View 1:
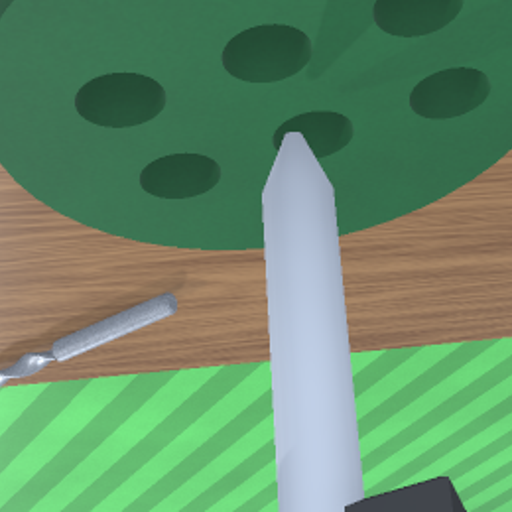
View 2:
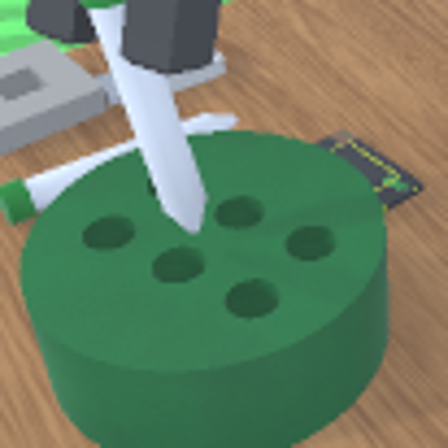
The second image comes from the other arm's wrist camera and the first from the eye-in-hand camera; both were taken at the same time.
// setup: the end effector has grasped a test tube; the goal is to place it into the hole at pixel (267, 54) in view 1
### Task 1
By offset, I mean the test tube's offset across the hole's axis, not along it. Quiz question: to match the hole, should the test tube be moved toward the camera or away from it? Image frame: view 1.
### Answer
Toward it
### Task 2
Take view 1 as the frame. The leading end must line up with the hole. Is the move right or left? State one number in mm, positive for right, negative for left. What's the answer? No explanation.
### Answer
-2
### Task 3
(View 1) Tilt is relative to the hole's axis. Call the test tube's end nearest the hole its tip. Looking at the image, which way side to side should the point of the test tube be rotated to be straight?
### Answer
Left
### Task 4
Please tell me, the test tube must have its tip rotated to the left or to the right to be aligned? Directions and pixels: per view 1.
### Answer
To the left.
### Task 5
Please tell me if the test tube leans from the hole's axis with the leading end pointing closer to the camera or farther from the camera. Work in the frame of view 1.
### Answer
Closer
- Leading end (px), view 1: (293, 135)
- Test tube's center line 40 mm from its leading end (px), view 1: (317, 447)
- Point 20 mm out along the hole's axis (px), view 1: (287, 184)
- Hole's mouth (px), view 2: (240, 212)
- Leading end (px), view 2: (194, 229)
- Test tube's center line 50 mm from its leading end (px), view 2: (129, 47)
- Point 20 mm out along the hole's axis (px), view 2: (230, 146)
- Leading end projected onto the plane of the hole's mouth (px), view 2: (197, 243)
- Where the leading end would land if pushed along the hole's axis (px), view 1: (289, 111)
